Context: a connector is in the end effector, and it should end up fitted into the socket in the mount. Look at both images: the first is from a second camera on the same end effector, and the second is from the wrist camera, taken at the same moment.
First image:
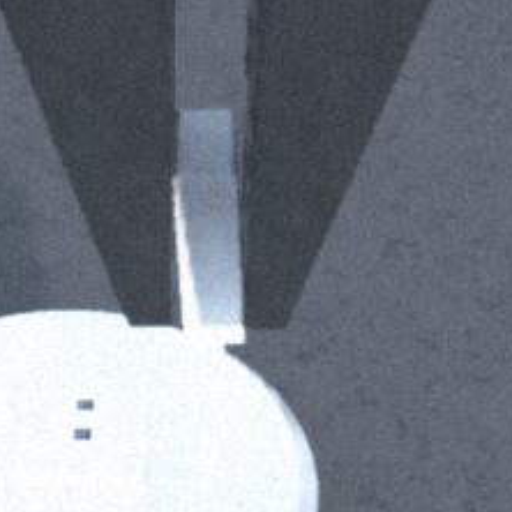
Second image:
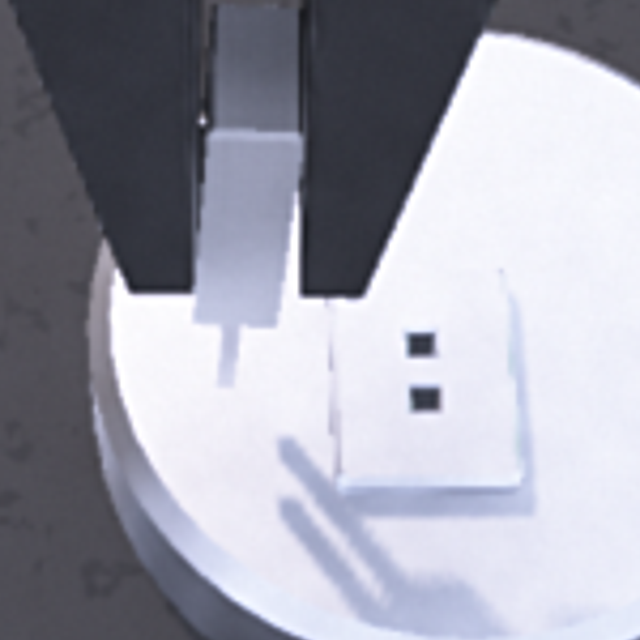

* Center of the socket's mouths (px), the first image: [83, 416]
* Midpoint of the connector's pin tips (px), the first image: [219, 387]
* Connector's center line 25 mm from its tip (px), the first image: [206, 152]
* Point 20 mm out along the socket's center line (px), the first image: [74, 229]
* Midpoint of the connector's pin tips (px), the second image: [225, 352]
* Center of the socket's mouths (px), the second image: [423, 369]
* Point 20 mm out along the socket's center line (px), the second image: [453, 190]
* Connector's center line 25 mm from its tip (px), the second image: [256, 82]
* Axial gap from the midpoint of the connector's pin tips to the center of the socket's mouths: 0.31 cm
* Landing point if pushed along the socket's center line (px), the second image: [225, 377]
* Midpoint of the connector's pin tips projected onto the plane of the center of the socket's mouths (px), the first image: [218, 413]

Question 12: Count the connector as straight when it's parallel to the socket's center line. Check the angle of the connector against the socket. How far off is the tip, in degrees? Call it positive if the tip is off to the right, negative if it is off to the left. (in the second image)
-3°

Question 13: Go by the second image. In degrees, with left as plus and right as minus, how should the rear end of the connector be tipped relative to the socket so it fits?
+3°

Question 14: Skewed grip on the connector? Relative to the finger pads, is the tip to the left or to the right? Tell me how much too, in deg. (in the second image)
Left, 3°

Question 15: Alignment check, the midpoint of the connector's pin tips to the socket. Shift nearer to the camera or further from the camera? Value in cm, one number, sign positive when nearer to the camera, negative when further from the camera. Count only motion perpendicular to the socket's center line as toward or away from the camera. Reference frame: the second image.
-0.16

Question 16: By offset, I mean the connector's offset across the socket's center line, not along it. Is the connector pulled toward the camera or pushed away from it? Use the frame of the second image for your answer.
pulled

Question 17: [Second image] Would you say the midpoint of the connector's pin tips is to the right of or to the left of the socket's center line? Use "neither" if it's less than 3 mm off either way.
Left

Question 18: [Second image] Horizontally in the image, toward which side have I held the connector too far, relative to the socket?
The left.

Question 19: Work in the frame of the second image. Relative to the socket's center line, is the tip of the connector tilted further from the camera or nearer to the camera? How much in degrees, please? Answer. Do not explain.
Nearer, 4°

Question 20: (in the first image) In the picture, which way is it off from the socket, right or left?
right

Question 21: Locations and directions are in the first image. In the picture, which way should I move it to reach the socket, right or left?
left
